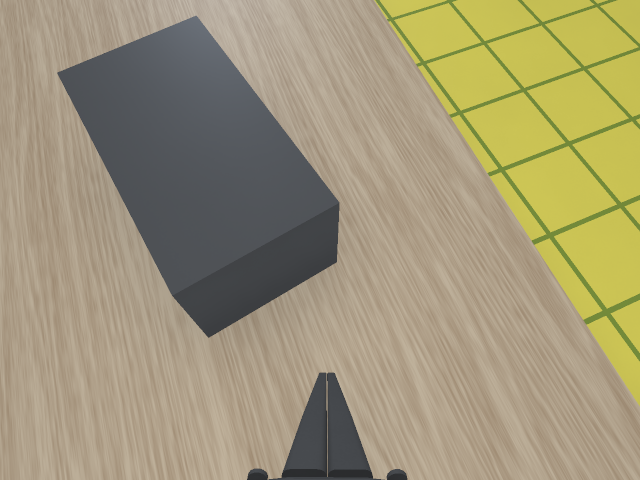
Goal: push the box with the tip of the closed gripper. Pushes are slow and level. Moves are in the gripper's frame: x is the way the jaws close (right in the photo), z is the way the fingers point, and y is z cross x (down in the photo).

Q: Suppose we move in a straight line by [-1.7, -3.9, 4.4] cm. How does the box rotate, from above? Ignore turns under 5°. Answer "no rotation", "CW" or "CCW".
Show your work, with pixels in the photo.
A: The push goes from [326, 378] to [286, 236].
In the photo, it goes mostly up.
The center of mass is at [202, 171]. Projected to the push's height, it's at [207, 184].
The push's line passes right of the center of mass.
Pushing up, right of the center of mass, turns it counterclockwise.
Answer: CCW

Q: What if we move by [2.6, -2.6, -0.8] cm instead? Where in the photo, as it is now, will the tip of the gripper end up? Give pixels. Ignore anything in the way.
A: [406, 329]

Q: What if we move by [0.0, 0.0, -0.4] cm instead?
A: [328, 385]

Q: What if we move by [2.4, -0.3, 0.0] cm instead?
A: [391, 371]
